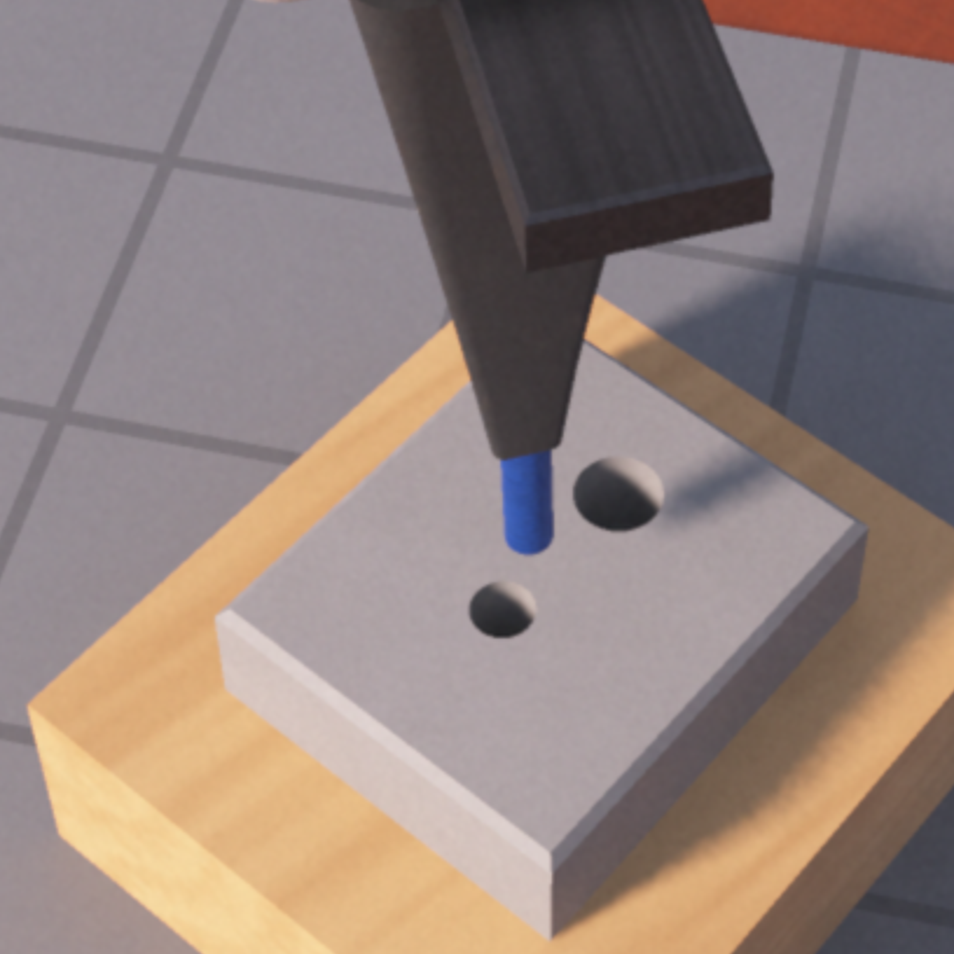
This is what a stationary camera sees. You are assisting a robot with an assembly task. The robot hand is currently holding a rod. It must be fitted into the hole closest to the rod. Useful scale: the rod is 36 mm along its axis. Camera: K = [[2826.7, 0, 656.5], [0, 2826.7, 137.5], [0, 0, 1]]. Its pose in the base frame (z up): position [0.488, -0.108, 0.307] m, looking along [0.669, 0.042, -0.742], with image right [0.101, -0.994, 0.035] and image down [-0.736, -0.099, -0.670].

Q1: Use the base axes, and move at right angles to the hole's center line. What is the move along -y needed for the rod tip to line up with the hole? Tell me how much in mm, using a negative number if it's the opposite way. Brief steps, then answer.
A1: Move right ≈ -2.9 mm, along [0.14, -0.99, 0.00]
Move to the far side ≈ -3.2 mm, along [0.99, 0.14, 0.00]
y: -2.9 × -0.99 + -3.2 × 0.14 = 2.4 mm
=> -2.4
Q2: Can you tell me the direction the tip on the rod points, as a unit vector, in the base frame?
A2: [0.03, -0.02, -1.00]
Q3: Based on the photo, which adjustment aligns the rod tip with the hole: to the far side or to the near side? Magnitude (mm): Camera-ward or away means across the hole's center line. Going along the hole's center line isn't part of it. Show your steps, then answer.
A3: Tip at [529, 534], hole at [502, 609]
Gap along the axis ≈ 9.7 mm
Pushed straight in, it lands at [529, 584]
Its miss has a component of 25.0 px to the far side
Scale that way ≈ 7.85 px/mm
Offset = 25.0 / 7.85 = 3.2 mm
=> Near side, 3.2 mm
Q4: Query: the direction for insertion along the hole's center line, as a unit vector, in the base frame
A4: [0.00, 0.00, -1.00]
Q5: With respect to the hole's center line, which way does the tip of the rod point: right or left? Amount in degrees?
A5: Right, 1°
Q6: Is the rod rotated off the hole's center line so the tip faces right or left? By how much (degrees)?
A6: Right, 1°
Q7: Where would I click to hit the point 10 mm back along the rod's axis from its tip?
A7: [527, 481]
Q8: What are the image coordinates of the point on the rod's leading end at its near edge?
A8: [529, 555]
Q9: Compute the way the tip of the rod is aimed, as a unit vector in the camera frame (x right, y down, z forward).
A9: [-0.01, 0.65, 0.76]
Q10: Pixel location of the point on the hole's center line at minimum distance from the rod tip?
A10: [502, 559]
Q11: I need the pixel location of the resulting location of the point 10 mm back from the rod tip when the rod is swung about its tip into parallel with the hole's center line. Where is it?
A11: [529, 479]
